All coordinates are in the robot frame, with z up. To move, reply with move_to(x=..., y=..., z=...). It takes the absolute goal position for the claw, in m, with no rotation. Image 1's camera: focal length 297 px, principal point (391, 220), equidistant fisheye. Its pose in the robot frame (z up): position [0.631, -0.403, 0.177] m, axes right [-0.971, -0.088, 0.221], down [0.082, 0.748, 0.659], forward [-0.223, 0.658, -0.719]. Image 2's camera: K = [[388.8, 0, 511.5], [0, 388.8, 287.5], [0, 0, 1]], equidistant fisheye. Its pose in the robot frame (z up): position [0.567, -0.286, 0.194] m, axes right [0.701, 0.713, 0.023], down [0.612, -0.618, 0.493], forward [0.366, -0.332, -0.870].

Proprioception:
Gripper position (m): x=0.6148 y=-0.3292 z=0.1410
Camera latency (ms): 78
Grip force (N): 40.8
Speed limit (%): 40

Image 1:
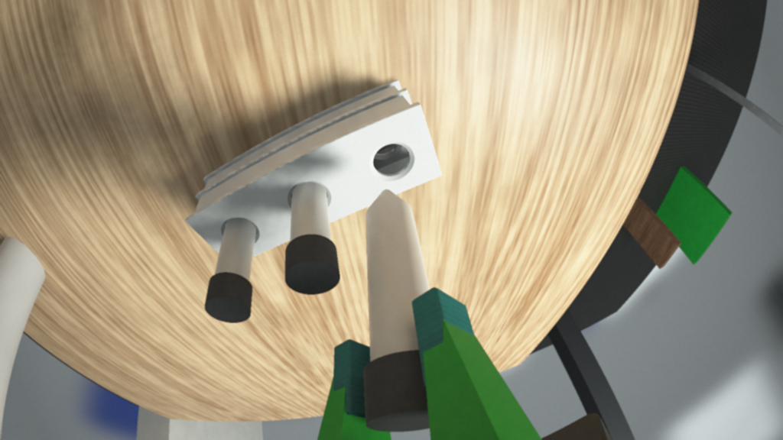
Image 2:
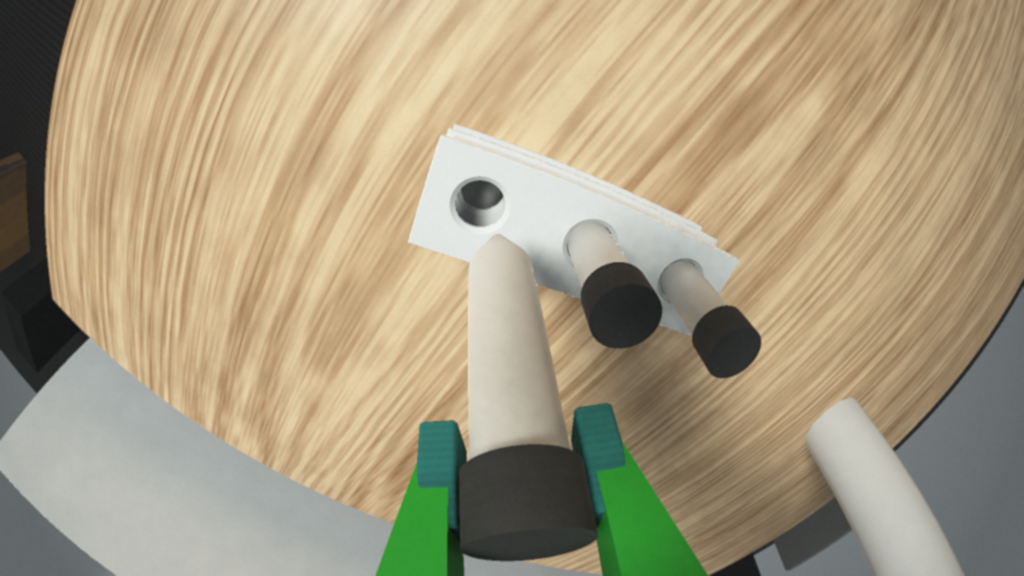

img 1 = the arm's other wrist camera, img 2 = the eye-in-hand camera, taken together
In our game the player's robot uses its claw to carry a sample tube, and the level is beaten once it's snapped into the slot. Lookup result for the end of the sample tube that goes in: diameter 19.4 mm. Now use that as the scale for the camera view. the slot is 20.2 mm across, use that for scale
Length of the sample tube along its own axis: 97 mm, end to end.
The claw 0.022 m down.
move_to(x=0.6148, y=-0.3292, z=0.1190)
